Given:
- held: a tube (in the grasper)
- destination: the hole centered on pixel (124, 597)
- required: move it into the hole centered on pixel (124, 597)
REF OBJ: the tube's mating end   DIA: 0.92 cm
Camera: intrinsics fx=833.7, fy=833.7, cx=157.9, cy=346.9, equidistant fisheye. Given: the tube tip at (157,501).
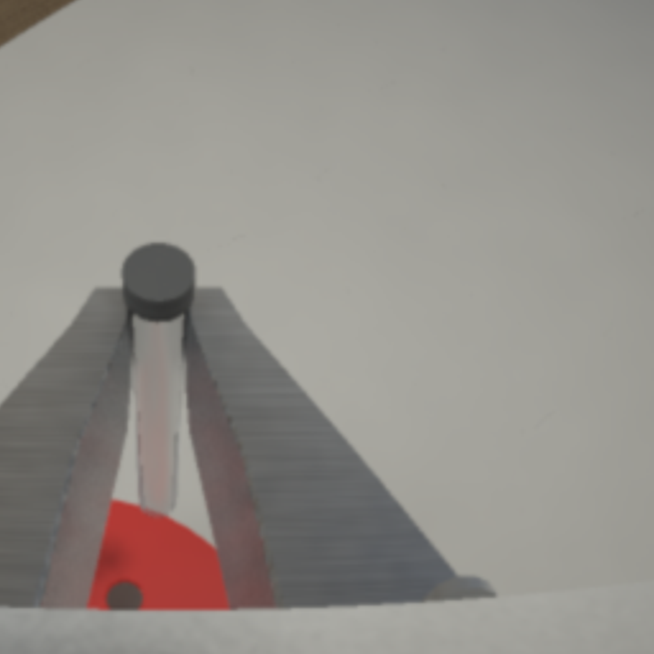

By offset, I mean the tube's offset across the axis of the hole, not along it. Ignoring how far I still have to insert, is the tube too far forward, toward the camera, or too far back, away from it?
It's too far back.
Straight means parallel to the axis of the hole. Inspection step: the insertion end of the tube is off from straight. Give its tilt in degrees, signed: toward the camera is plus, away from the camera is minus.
-3.8°
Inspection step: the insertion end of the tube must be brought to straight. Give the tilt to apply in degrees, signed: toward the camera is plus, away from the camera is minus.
3.8°
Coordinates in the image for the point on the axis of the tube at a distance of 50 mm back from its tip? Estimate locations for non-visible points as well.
(158,402)
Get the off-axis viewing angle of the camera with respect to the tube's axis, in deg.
22.0°
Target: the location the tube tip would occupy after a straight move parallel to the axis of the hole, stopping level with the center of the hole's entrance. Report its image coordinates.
(159,567)
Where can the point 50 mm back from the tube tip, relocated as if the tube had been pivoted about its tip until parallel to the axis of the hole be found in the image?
(155,388)
